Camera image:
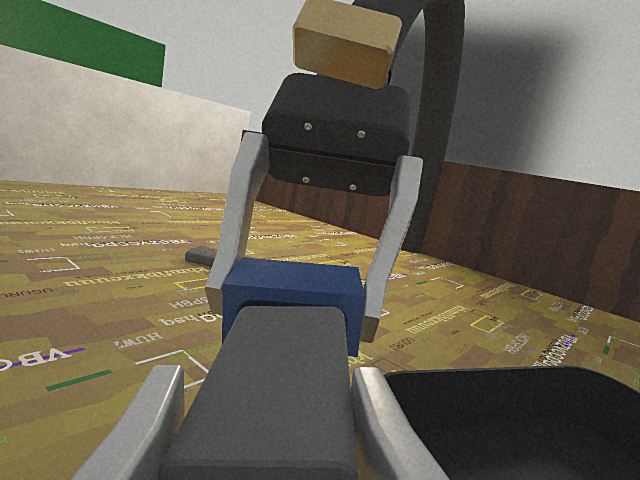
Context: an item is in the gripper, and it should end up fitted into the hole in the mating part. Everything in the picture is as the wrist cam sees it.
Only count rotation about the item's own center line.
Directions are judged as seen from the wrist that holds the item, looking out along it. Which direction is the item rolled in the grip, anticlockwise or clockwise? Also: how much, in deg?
anticlockwise, 5°
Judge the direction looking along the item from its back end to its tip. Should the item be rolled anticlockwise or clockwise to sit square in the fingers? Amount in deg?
clockwise, 5°
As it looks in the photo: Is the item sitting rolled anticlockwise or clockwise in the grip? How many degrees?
anticlockwise, 5°
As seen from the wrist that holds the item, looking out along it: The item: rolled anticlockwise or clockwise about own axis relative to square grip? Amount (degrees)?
anticlockwise, 5°
